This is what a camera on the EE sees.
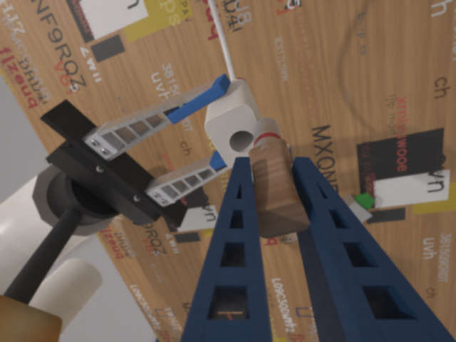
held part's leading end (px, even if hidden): [265, 129]
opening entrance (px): [242, 142]
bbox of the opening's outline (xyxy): [229, 130, 254, 152]
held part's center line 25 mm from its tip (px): [270, 163]
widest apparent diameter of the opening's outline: 26 px
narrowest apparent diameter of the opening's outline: 22 px
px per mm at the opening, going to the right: 2.2
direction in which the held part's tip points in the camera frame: [0.07, -0.62, 0.78]
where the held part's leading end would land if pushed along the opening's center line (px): [265, 126]
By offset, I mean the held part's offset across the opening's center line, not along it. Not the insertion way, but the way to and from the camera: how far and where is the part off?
5.1 mm too close to the camera
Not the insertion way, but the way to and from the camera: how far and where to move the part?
5.1 mm farther from the camera
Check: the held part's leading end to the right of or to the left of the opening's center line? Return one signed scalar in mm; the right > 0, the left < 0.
11.2
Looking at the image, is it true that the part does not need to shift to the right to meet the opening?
Yes
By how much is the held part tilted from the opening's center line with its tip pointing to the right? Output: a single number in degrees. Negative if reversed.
4
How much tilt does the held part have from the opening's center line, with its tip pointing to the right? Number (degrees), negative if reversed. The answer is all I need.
4
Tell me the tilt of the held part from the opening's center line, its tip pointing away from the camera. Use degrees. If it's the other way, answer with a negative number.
2
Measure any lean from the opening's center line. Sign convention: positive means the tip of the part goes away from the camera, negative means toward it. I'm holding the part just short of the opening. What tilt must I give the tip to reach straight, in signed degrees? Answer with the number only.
-2
